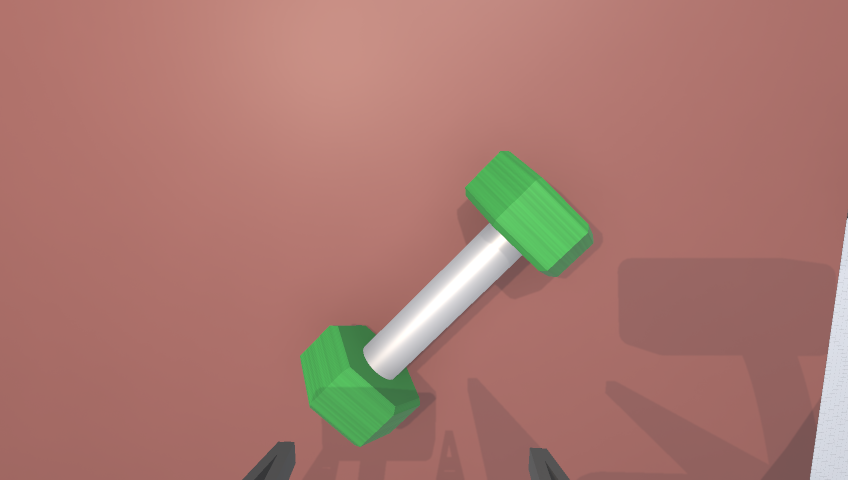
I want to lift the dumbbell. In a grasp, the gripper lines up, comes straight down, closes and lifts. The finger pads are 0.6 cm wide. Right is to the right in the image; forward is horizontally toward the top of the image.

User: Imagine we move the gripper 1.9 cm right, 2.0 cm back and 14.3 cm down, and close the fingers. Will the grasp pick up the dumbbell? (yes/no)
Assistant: no

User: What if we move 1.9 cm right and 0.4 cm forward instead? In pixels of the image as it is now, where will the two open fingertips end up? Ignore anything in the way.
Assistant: (368, 438) and (606, 443)

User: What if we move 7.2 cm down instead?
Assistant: (346, 336) and (495, 339)

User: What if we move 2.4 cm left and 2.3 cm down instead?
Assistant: (238, 402) and (434, 407)

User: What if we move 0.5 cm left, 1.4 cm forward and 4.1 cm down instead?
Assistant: (313, 336) and (493, 339)
